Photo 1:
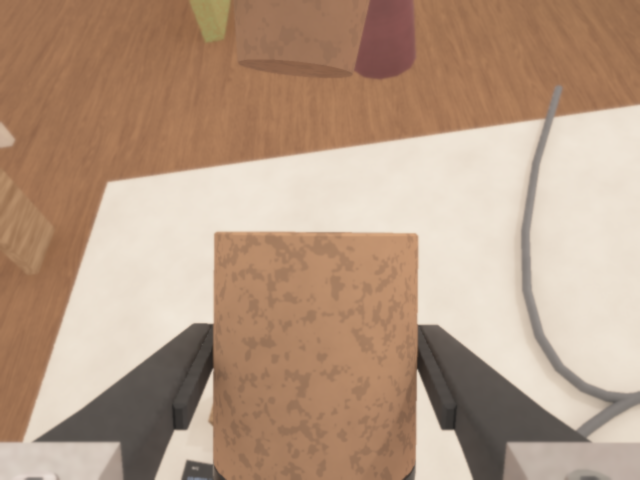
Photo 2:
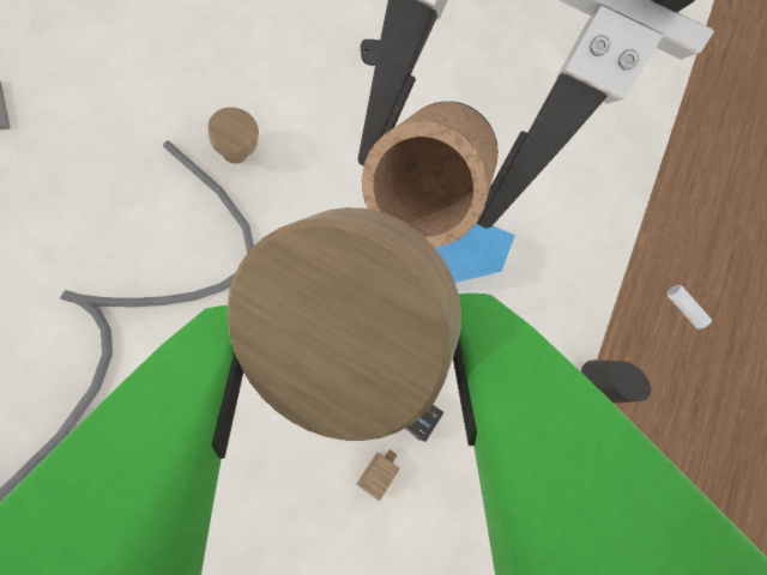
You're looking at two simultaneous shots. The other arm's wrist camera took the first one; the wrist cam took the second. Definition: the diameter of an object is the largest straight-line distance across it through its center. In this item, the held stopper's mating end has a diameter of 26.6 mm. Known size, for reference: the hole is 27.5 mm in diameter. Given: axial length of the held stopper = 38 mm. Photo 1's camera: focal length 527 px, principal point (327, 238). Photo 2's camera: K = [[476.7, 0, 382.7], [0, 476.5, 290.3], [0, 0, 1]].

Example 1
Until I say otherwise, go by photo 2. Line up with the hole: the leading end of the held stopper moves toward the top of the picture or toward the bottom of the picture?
up

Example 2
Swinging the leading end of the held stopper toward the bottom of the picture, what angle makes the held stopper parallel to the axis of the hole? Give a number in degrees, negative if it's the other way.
-11

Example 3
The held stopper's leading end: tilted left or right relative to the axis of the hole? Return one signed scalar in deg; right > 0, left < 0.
0
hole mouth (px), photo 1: (316, 232)
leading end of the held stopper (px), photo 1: (295, 69)
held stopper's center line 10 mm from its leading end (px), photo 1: (300, 13)
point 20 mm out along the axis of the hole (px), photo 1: (317, 115)
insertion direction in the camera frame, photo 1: [-0.01, 1.00, 0.02]
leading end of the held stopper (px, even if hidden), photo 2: (392, 274)
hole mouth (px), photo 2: (422, 189)
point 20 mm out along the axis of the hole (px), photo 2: (404, 214)
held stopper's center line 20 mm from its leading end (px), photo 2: (365, 303)
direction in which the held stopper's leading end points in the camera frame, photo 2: [0.28, -0.30, 0.91]
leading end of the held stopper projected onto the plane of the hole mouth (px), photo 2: (420, 226)
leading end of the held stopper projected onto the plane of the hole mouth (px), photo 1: (294, 231)
